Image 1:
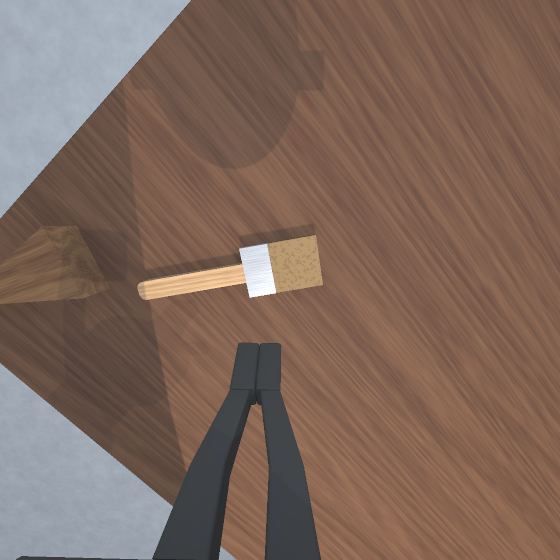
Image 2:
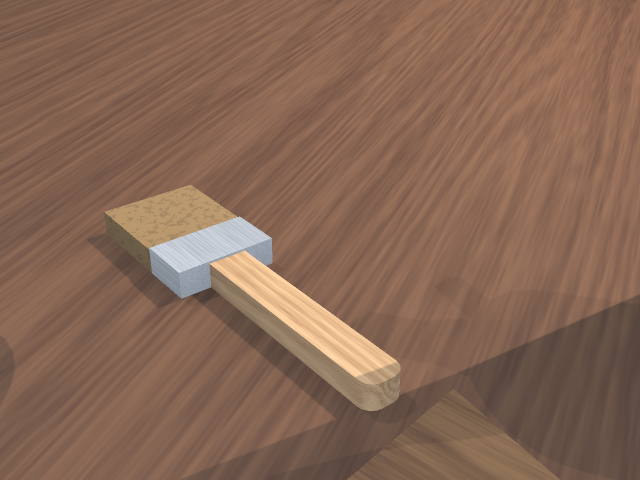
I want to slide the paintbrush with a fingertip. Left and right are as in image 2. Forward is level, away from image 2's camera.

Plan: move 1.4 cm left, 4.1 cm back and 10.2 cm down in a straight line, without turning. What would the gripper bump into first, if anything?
Nothing
